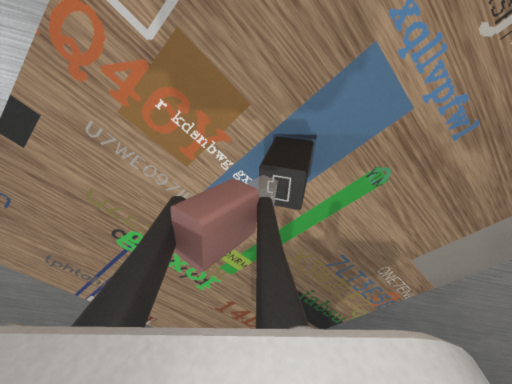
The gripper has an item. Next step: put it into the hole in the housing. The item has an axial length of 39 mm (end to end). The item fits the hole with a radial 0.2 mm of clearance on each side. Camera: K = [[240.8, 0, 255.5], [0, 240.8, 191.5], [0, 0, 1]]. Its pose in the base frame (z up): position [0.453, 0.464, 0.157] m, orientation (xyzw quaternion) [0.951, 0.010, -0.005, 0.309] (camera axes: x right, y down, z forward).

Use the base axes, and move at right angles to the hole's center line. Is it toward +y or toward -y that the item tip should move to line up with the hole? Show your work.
Move to the right ≈ 4.3 mm, along [0.94, -0.23, 0.25]
Move away from the viewer ≈ 9.0 mm, along [-0.22, -0.97, -0.06]
y: 4.3 × -0.23 + 9.0 × -0.97 = -9.7 mm
Final answer: -y
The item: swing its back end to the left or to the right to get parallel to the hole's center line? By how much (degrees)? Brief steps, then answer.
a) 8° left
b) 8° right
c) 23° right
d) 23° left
Tip at (269, 190)
30 mm back along its center line: (211, 225)
If it were straight, that would be at (244, 249)
The difference has a component of 40.0 px to the left
At about 3.42 px/mm, that's 40.0 / 3.42 = 11.7 mm
Its back end leans asin(11.7 / 30) = 23° that way, so its tip points to the right
Final answer: c
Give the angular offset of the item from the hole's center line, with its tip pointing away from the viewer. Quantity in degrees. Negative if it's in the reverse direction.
3
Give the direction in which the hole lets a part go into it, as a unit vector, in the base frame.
[0.26, 0.00, -0.97]
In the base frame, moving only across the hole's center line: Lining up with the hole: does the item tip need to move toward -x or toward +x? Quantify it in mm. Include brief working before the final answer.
Move to the right ≈ 4.3 mm, along [0.94, -0.23, 0.25]
Move away from the viewer ≈ 9.0 mm, along [-0.22, -0.97, -0.06]
x: 4.3 × 0.94 + 9.0 × -0.22 = 2.1 mm
Final answer: +x, 2.1 mm
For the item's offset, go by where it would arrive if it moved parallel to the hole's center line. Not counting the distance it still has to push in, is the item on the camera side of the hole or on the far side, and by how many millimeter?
On the camera side, 9.0 mm.
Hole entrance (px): (280, 188)
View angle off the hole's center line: 36°
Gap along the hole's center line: 16.7 mm
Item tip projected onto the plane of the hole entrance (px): (277, 169)
